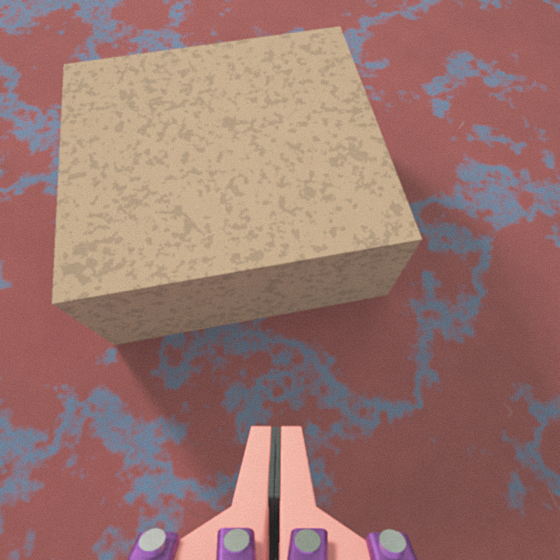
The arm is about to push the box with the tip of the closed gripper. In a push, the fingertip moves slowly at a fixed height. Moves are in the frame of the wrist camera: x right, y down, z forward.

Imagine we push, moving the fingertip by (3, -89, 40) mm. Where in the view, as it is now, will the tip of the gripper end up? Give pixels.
(285, 179)

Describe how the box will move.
It slides, and turns counterclockwise by about 20° (seen from above).

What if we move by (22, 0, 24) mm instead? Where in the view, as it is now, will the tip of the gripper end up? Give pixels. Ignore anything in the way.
(341, 429)
